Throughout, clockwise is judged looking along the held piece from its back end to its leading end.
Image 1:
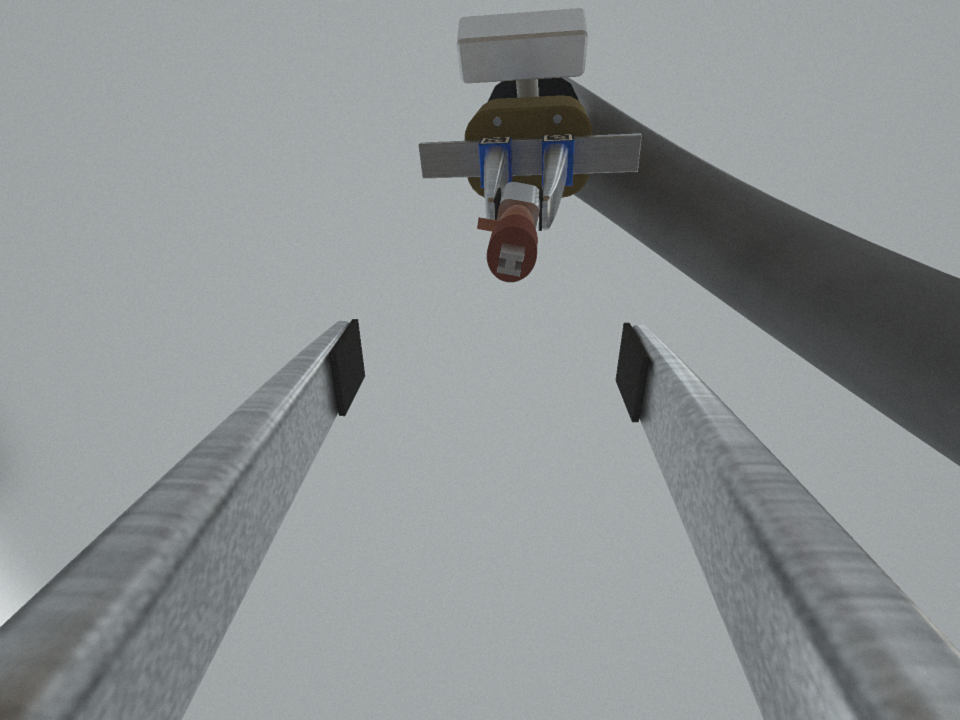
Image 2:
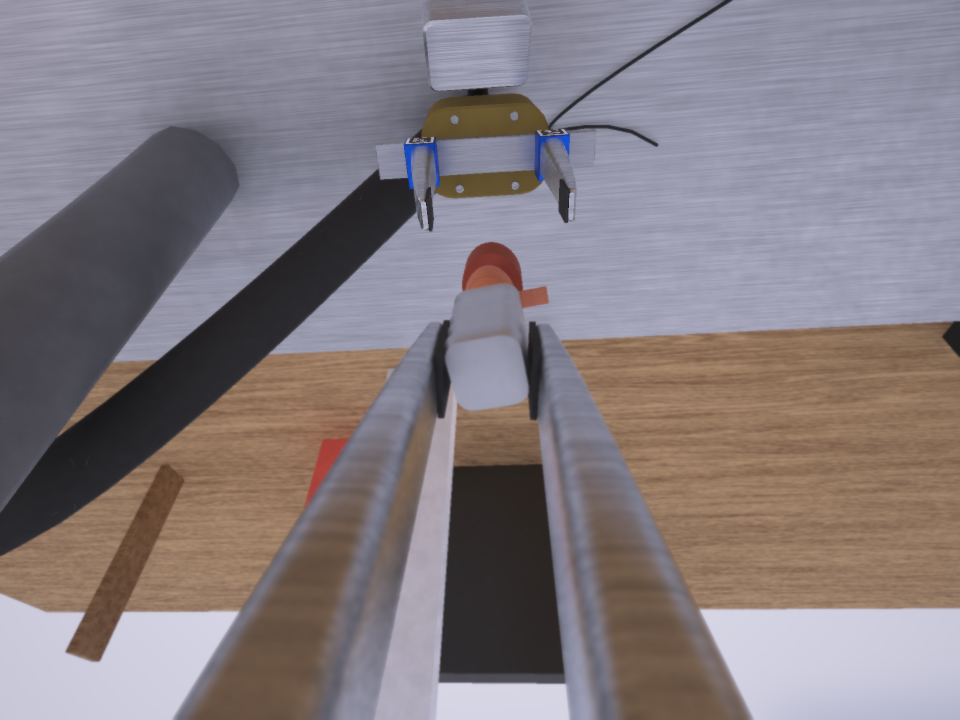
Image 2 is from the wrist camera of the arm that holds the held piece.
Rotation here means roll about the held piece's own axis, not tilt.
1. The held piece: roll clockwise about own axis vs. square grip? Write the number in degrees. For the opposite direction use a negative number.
-12

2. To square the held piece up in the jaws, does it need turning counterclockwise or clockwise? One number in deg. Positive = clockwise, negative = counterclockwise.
12
